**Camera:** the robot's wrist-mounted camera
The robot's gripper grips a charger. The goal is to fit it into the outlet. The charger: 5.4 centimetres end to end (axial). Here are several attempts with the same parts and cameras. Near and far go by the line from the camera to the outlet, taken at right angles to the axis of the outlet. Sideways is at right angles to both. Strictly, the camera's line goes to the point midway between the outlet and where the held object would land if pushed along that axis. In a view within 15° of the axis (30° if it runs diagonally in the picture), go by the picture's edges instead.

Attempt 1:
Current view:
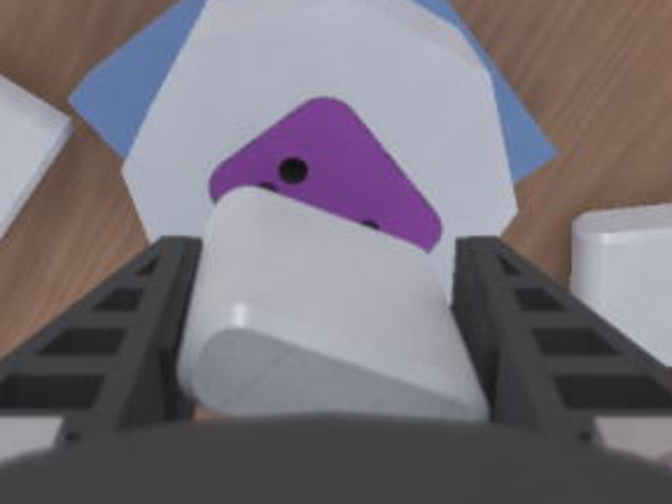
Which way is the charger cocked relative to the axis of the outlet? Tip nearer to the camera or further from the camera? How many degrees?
Further, 5°
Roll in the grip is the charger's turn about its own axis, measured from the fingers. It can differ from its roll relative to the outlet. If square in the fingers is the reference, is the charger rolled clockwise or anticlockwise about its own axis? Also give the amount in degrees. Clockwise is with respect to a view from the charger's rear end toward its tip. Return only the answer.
Clockwise, 23°
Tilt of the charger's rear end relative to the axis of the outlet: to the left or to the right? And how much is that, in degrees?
Right, 1°
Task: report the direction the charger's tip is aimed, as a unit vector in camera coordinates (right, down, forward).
[-0.06, -0.28, 0.96]

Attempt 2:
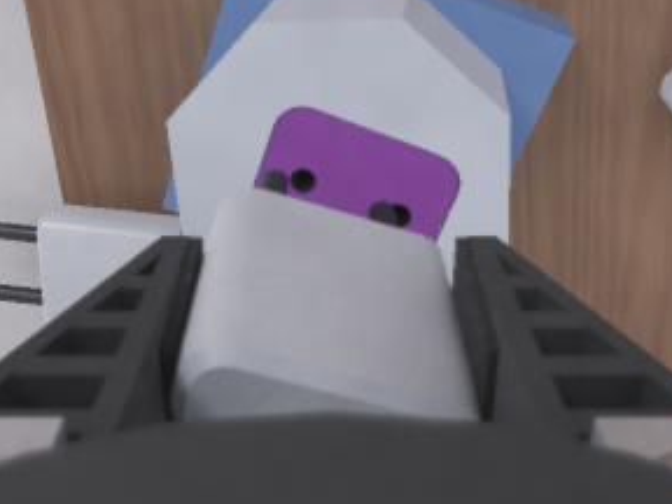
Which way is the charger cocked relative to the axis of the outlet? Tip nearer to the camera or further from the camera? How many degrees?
Nearer, 1°
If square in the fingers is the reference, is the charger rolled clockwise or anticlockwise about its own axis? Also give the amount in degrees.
Clockwise, 18°
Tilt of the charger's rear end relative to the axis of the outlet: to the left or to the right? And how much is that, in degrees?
Right, 8°
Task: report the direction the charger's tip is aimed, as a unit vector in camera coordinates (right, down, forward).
[0.00, -0.40, 0.92]

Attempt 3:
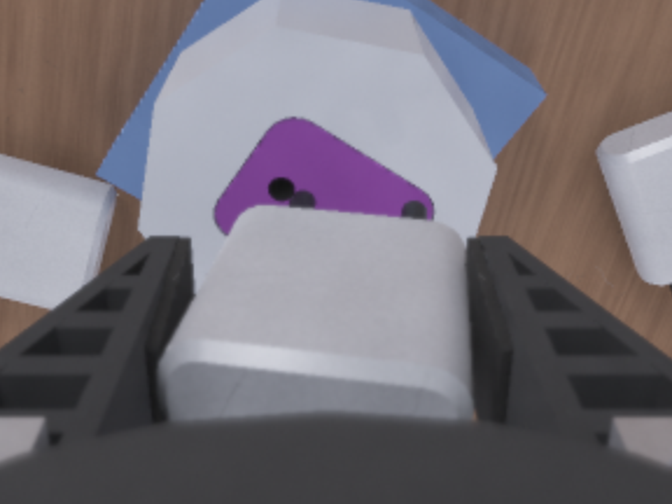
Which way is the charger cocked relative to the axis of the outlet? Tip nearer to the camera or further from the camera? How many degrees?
Further, 4°
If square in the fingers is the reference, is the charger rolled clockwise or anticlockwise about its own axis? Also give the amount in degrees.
Clockwise, 2°
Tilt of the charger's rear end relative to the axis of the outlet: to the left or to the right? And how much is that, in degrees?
Left, 8°
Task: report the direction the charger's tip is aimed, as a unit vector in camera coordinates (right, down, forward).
[0.13, -0.33, 0.93]

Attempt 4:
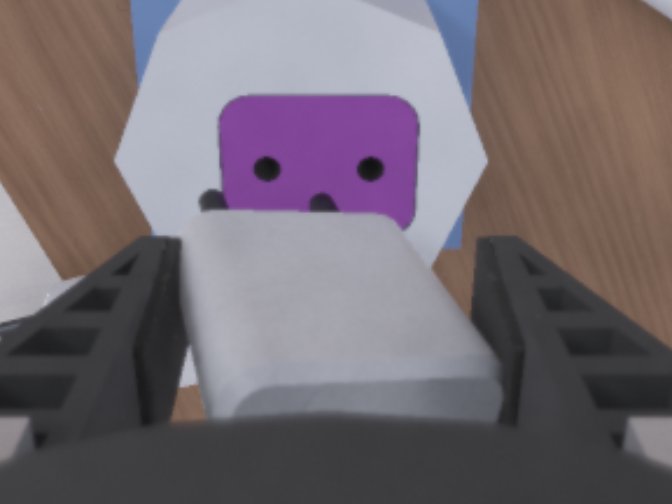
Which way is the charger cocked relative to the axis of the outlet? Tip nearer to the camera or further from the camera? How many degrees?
Further, 2°
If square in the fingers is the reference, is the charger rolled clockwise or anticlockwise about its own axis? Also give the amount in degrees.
Clockwise, 10°
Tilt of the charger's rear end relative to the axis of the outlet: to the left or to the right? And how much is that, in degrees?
Right, 16°
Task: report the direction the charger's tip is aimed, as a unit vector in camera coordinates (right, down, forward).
[-0.28, -0.36, 0.89]

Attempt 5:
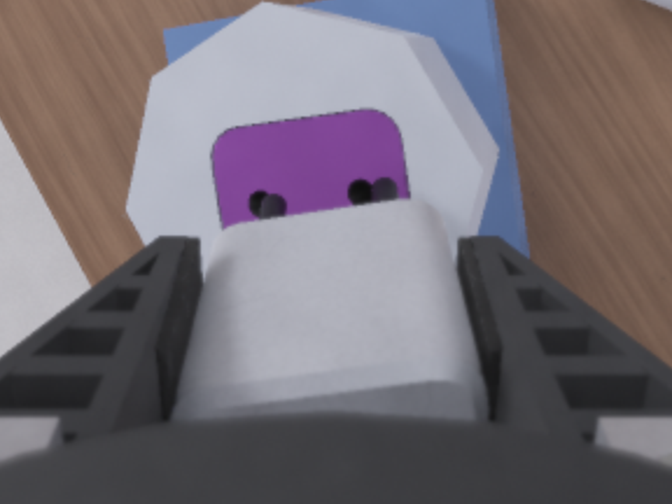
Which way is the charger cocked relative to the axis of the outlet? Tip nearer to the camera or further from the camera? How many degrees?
Further, 5°
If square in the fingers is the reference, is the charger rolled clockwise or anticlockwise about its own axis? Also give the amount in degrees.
Anticlockwise, 10°
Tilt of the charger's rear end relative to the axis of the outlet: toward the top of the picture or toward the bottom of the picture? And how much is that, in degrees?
Down, 24°
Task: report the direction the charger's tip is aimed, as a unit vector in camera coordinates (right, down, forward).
[0.00, -0.40, 0.92]
